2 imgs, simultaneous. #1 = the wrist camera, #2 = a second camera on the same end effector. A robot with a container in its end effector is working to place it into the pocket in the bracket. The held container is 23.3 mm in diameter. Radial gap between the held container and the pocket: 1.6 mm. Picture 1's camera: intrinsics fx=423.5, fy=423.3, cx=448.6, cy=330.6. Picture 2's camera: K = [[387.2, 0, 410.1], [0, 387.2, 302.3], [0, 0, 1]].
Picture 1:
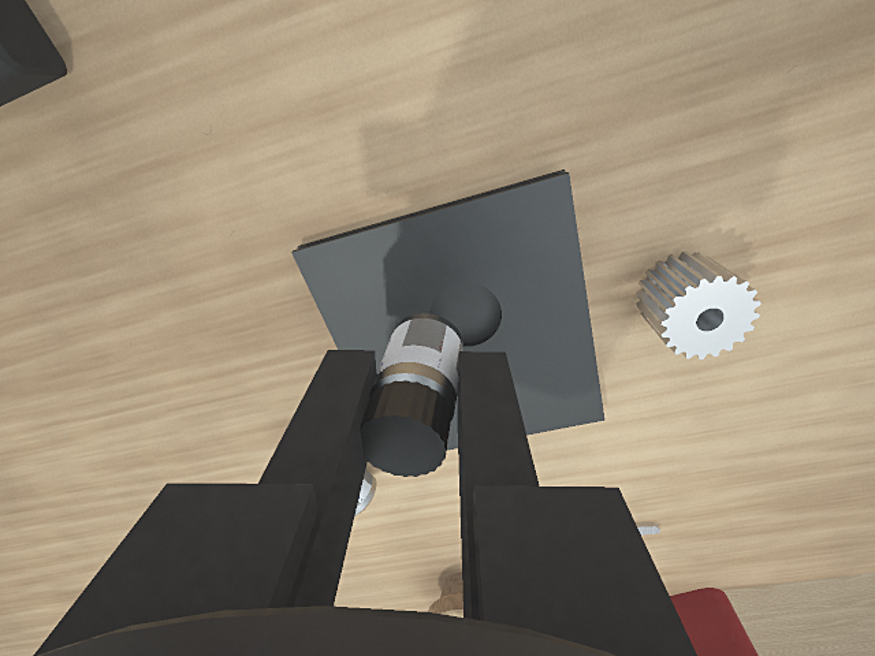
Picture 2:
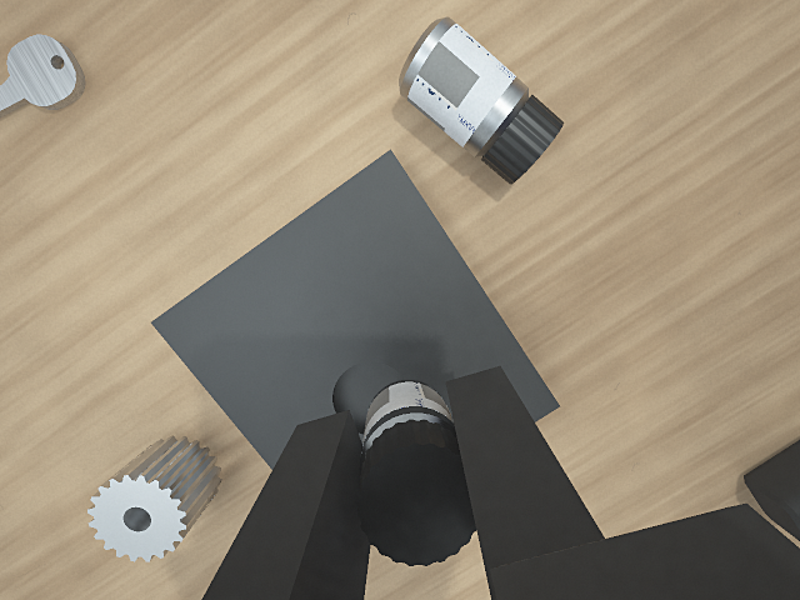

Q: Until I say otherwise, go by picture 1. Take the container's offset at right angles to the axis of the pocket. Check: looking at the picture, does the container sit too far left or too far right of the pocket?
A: Too far left
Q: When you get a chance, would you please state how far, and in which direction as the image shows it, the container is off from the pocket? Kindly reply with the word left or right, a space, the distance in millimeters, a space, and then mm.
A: left 12.4 mm
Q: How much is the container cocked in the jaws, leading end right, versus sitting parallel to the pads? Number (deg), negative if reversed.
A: 6.3
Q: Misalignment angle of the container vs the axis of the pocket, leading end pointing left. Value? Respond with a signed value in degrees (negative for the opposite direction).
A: -4.2
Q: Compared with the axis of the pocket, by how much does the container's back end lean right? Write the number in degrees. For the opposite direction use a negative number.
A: -4.2
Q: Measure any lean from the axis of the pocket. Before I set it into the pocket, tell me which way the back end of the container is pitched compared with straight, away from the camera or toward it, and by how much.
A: Away from the camera by 6.0°
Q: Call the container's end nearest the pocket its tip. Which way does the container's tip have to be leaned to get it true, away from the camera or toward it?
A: Away
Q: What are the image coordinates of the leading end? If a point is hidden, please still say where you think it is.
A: (428, 340)
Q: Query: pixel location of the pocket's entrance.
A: (465, 316)
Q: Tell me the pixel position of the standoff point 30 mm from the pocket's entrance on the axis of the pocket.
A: (466, 360)
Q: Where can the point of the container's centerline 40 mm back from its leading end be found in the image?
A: (404, 433)
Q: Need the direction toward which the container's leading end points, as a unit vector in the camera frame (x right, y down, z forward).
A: [0.11, -0.56, 0.82]
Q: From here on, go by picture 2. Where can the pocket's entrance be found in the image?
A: (371, 399)
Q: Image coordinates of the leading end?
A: (407, 417)
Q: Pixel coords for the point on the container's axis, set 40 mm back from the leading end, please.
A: (418, 490)
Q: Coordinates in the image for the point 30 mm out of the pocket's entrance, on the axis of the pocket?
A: (362, 445)
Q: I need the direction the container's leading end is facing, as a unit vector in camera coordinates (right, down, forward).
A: [-0.06, -0.05, 1.00]
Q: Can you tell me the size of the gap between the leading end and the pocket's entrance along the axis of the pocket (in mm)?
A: 20.1 mm
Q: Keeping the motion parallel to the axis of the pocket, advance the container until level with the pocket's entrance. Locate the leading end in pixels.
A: (406, 390)
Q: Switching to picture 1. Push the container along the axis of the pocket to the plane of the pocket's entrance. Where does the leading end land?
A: (432, 312)
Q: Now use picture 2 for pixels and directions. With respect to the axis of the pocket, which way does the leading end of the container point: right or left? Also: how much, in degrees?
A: Left, 1.8 degrees
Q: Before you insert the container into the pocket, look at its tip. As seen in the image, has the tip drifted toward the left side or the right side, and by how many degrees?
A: The left side, 1.8 degrees
